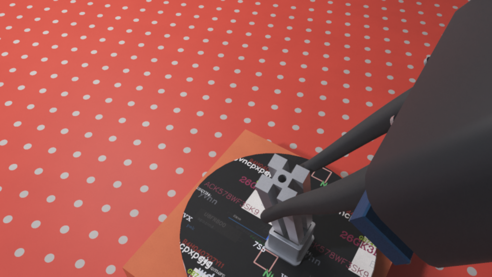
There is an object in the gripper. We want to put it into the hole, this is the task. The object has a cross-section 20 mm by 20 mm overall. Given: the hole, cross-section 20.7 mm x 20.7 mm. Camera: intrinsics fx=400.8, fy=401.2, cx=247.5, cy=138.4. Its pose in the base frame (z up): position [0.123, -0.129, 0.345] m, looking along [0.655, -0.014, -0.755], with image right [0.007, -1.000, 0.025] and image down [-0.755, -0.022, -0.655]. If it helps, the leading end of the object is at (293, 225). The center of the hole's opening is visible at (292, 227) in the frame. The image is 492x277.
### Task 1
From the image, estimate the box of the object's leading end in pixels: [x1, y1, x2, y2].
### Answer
[274, 207, 312, 244]
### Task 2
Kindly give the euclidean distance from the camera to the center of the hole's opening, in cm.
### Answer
30.2 cm
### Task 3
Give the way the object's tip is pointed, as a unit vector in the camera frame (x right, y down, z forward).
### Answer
[0.16, 0.42, 0.89]
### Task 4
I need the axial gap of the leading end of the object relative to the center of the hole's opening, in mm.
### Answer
3 mm
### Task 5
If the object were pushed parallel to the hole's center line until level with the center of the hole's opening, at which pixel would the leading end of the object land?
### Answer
(293, 228)
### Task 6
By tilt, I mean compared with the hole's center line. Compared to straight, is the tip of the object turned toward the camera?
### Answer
No
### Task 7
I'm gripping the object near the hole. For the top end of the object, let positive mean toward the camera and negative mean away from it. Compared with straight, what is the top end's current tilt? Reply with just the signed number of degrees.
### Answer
18
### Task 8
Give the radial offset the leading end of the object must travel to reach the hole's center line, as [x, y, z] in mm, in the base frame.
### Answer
[0.2, 0.3, 0.0]
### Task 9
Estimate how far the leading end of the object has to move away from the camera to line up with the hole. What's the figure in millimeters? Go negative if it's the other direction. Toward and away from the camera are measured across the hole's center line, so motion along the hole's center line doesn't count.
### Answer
0
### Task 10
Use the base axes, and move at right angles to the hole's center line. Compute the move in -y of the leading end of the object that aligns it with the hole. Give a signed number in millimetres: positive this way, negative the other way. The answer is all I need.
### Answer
0
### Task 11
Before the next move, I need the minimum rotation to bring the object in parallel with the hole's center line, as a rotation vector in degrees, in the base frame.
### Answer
[10, 16, 0]
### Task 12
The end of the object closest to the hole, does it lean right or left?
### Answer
It leans right.
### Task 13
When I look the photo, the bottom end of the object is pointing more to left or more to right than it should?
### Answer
right
